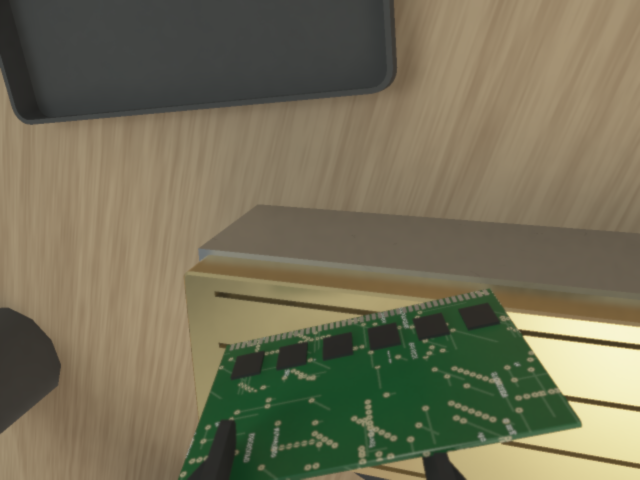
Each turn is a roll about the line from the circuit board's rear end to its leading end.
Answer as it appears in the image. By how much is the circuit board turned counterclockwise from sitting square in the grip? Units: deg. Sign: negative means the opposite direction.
+14
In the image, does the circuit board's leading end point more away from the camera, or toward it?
Away
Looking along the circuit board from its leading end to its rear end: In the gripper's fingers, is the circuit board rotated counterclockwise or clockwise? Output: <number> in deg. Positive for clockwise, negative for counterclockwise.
+14
